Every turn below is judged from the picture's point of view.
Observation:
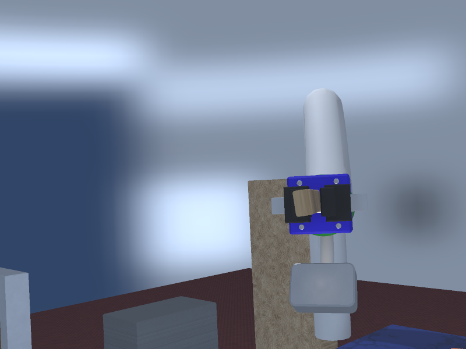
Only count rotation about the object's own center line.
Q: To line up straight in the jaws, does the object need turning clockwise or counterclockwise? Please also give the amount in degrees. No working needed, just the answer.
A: 6.1° clockwise

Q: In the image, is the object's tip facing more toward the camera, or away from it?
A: toward
